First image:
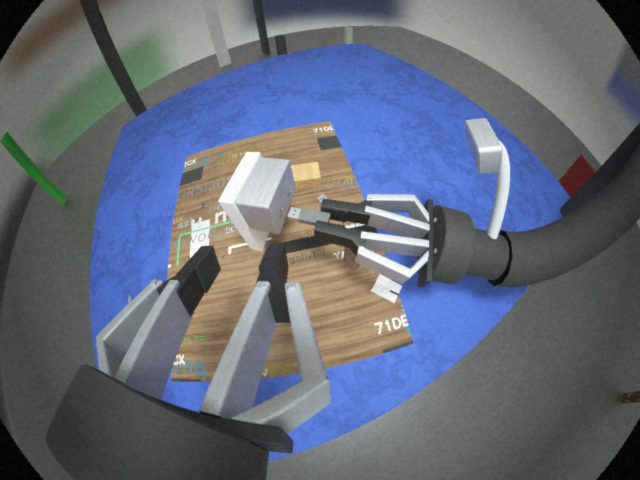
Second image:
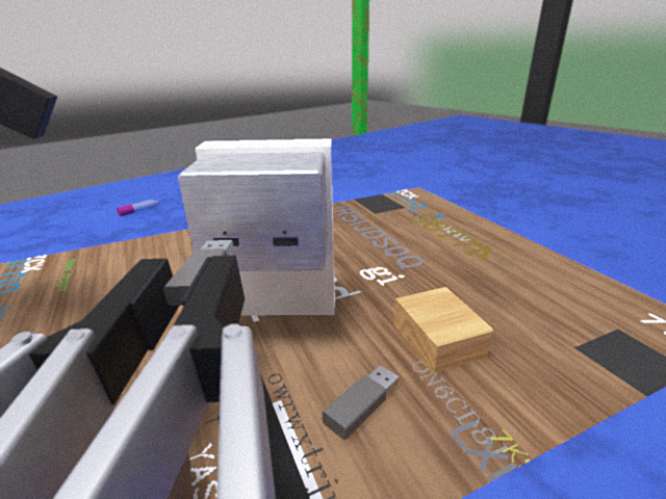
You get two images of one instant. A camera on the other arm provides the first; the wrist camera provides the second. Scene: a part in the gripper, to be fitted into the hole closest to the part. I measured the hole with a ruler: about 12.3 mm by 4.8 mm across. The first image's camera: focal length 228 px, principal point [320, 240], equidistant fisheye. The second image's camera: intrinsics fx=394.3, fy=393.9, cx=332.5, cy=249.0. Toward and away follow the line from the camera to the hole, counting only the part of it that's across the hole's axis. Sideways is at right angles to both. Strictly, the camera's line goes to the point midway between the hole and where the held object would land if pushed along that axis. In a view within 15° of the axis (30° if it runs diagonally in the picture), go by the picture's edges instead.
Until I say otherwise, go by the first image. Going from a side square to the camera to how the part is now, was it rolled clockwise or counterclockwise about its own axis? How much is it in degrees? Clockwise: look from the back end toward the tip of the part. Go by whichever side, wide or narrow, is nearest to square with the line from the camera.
Hard to tell from this view: somewhere between 56.0 degrees clockwise and 16.0 degrees clockwise. I'd look again from closer, or from another side.
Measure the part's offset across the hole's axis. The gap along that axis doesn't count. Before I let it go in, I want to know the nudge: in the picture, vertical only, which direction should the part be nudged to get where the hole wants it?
Down
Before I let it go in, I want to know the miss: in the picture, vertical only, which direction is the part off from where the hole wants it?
Up
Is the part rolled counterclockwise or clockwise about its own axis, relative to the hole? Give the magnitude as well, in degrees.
2.2 degrees counterclockwise
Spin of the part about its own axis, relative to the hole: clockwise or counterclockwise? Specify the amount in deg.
2.2 degrees counterclockwise
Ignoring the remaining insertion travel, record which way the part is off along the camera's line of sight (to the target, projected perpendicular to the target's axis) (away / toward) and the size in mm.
Toward, 3.1 mm
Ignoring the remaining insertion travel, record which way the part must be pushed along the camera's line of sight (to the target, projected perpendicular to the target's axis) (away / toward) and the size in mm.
Away, 3.1 mm
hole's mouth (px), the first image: [281, 213]
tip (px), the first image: [289, 212]
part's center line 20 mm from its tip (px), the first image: [307, 216]
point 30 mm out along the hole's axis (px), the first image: [308, 217]
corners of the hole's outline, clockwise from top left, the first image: [282, 207], [283, 210], [280, 219], [279, 216]
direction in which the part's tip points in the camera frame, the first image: [-0.96, -0.22, 0.16]
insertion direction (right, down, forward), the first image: [-0.97, -0.18, 0.15]
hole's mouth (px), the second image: [226, 242]
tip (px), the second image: [220, 244]
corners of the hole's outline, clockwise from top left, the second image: [213, 238], [238, 237], [239, 246], [214, 247]
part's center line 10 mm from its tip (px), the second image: [213, 254]
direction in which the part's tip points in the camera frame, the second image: [0.06, -0.46, 0.89]
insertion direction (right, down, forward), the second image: [0.02, -0.46, 0.89]
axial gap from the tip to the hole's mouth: 9.6 mm
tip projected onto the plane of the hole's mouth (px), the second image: [225, 235]
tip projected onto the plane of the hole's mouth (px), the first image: [280, 211]
